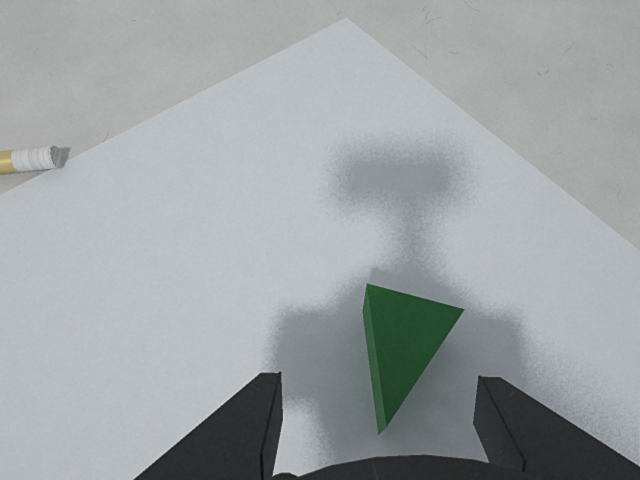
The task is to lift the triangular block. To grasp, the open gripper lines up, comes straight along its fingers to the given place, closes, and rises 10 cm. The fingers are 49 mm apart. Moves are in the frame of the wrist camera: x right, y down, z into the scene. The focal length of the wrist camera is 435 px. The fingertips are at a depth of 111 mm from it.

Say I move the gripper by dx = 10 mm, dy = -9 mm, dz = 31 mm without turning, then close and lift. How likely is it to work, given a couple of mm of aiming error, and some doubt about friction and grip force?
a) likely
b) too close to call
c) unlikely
b
